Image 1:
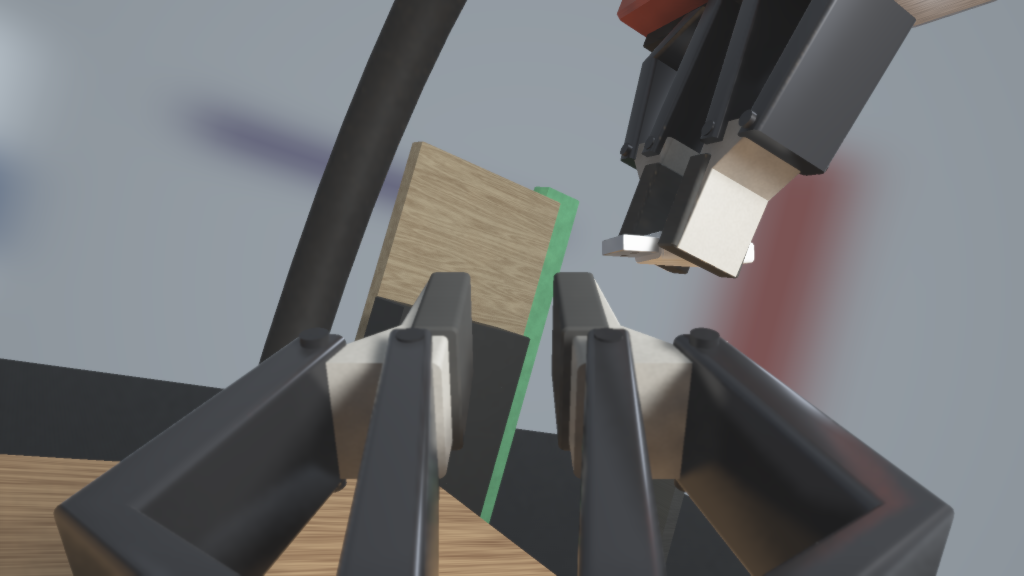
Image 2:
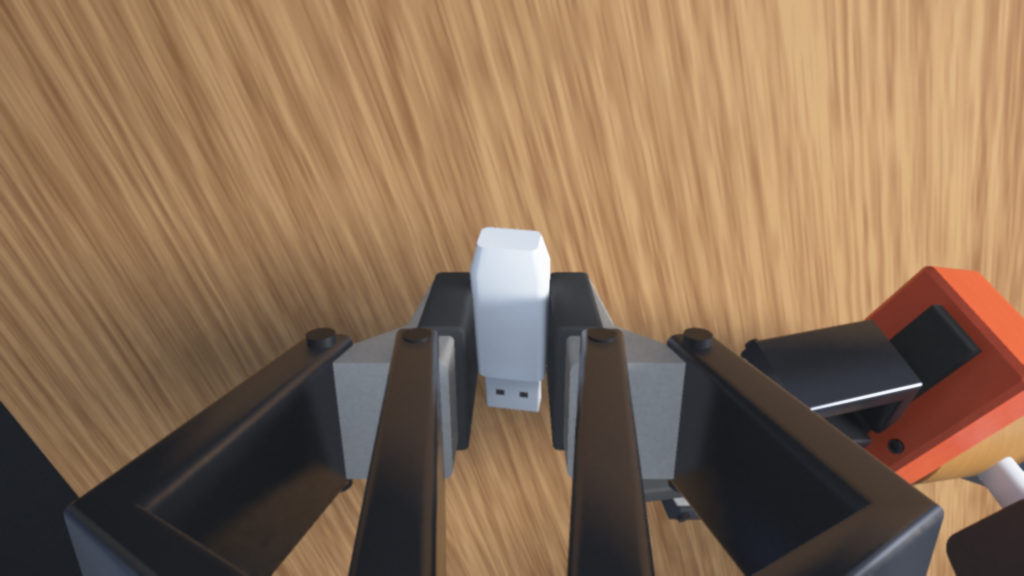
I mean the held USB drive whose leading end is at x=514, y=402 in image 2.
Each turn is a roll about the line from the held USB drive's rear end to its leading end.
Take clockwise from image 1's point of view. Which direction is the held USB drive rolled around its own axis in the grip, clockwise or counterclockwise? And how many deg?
9° counterclockwise
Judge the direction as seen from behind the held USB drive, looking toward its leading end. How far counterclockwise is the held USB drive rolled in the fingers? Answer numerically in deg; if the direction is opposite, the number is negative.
-9
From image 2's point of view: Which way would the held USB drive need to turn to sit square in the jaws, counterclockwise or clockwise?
counterclockwise
